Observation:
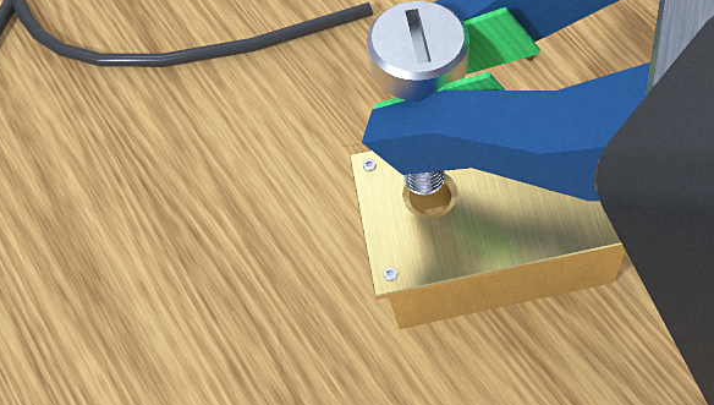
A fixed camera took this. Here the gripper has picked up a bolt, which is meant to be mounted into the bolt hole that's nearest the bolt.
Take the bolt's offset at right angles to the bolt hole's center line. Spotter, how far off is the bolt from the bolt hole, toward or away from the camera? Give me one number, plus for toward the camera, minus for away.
-1 mm
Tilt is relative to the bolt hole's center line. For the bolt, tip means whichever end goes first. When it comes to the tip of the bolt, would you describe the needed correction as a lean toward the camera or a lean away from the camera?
Away
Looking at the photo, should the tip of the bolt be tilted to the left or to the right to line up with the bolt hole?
To the right.
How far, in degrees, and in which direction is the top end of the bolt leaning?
3° to the right
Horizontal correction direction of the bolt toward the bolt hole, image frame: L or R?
R
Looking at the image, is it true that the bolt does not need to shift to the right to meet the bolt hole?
No
